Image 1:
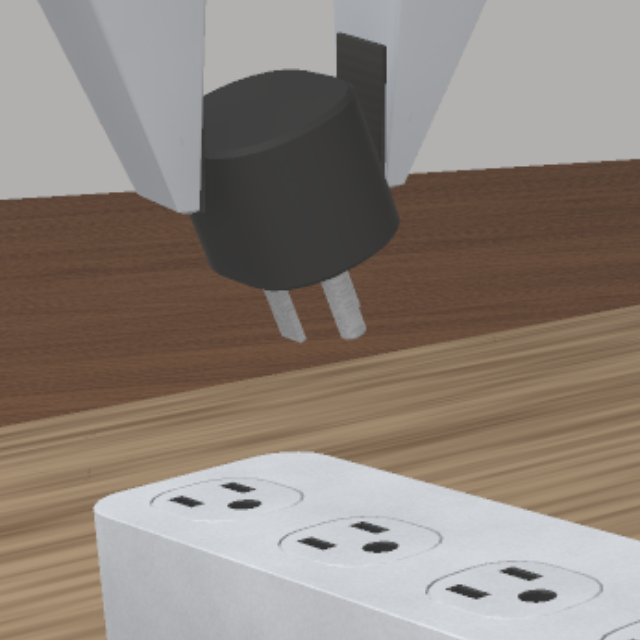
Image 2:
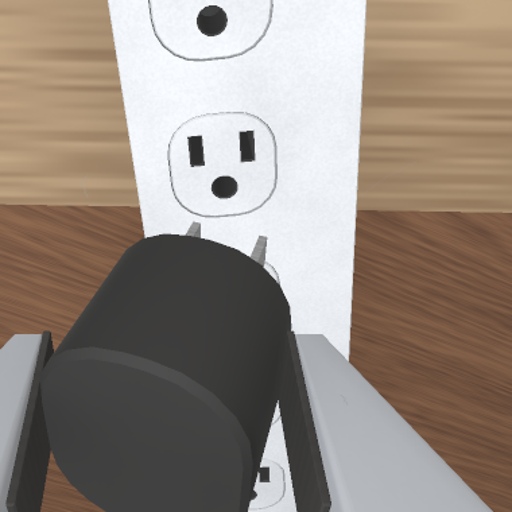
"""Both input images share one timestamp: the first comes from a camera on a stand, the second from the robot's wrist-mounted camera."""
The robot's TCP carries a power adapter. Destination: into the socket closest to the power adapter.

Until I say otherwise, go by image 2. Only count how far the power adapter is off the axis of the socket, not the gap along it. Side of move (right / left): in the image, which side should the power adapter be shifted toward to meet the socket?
Right

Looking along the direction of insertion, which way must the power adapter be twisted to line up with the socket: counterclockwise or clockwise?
counterclockwise

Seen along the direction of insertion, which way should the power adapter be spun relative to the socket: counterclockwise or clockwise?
It should be spun counterclockwise.

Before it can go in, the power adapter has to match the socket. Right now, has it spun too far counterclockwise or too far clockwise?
clockwise

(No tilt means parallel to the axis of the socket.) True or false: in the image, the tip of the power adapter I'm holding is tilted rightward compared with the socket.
True

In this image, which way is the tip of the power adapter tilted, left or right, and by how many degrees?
Right, 20.2 degrees

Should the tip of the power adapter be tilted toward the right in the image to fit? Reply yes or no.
no

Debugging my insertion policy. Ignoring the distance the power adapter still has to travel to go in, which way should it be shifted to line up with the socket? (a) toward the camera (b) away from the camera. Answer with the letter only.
b

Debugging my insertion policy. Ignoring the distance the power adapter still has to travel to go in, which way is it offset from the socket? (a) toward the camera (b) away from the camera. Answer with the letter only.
a

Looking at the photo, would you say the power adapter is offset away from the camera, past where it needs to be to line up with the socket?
No
